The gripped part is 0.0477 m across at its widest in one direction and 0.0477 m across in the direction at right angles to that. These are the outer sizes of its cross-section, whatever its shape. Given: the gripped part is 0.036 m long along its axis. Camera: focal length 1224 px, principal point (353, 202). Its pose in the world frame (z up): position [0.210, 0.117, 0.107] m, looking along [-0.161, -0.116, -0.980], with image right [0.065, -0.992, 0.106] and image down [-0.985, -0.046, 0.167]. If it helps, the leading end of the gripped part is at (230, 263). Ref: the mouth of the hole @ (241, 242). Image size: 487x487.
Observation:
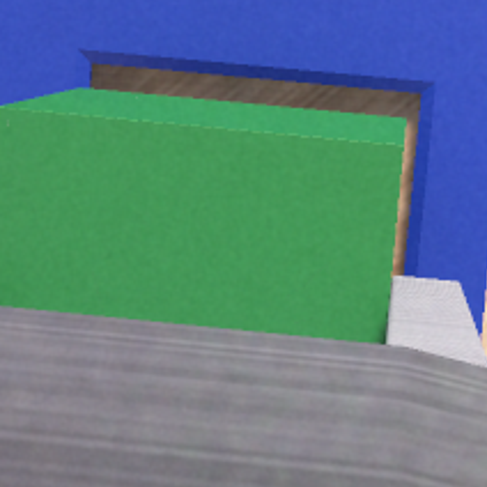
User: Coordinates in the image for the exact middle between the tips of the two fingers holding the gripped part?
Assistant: (207, 292)
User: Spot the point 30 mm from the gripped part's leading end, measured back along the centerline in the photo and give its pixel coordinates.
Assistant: (194, 312)
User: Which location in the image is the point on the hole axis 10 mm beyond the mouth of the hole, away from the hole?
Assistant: (232, 255)
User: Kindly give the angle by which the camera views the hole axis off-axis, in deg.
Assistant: 13°
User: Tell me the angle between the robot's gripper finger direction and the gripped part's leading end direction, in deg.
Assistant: 0°
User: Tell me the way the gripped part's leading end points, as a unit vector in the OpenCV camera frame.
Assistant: [0.05, -0.15, 0.99]
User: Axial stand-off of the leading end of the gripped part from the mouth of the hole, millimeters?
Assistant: Unclear when looking along the axis: about 6 to 27 mm. A look from the side would help.
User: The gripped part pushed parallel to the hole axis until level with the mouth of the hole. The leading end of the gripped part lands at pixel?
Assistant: (240, 249)
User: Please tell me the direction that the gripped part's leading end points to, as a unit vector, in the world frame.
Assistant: [0.00, -0.16, -0.99]
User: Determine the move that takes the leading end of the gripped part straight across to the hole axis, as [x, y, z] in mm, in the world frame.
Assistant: [1.1, -0.1, 0.0]
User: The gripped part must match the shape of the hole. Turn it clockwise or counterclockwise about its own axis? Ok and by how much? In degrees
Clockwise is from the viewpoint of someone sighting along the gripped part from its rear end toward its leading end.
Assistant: 0°
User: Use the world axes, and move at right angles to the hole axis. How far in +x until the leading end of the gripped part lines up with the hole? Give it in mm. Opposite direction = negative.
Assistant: +1
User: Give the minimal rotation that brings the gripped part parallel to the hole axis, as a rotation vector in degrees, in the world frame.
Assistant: [0, 0, 0]
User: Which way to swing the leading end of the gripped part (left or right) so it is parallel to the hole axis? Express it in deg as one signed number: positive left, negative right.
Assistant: 0
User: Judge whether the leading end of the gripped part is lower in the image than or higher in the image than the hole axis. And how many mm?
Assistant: lower, 1 mm
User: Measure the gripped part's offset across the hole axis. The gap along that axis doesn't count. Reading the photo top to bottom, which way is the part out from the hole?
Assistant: Toward the bottom
